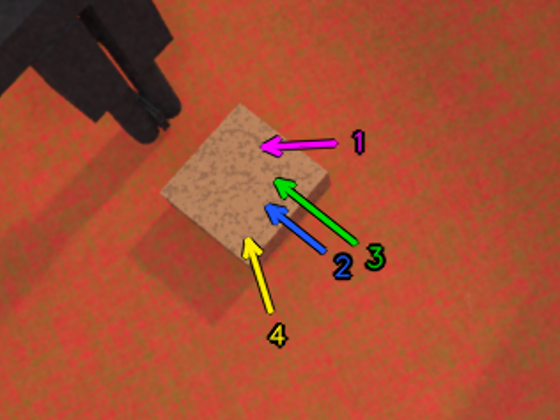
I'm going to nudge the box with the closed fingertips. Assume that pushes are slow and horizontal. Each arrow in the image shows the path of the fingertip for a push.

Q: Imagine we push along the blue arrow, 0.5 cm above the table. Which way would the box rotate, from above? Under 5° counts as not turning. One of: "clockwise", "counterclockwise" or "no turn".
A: no turn
